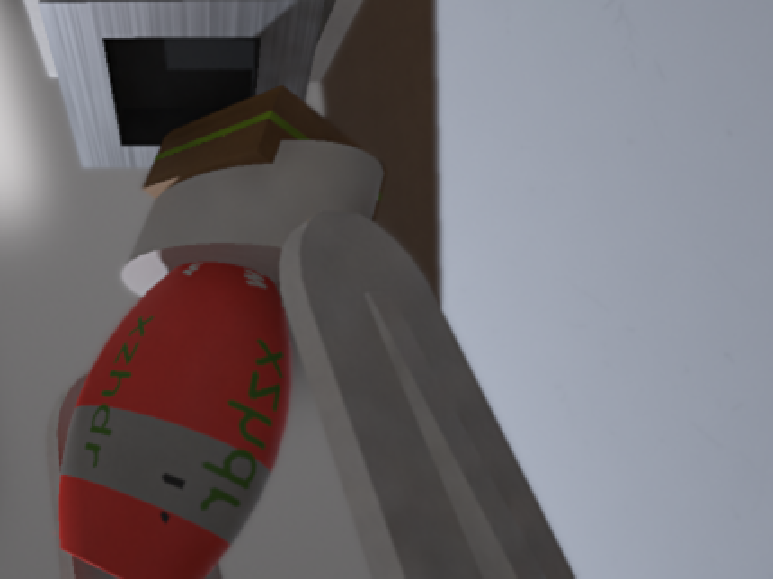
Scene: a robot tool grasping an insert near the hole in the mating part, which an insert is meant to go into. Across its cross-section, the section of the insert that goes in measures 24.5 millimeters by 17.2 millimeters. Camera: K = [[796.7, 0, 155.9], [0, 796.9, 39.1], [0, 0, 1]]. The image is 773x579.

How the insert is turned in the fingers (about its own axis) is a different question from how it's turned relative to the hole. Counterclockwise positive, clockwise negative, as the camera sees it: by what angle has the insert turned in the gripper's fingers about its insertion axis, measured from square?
-4°

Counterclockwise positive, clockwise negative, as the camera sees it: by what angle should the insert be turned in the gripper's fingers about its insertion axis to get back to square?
4°

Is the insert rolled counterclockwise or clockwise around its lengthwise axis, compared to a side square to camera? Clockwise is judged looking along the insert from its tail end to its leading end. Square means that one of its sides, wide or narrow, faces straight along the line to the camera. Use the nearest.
clockwise

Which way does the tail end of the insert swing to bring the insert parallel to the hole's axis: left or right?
right

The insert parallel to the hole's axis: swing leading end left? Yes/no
yes

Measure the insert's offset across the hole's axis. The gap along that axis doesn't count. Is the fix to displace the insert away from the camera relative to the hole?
No

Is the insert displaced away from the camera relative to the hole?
Yes

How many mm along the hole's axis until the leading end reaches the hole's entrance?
6 mm

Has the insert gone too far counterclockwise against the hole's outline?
No

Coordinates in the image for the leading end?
(270, 145)

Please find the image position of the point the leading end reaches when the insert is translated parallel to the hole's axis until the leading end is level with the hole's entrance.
(268, 108)

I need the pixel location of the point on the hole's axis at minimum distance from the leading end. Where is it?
(183, 134)

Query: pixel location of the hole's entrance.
(183, 97)

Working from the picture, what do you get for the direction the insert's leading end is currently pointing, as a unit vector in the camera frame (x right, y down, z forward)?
[0.38, -0.75, 0.54]
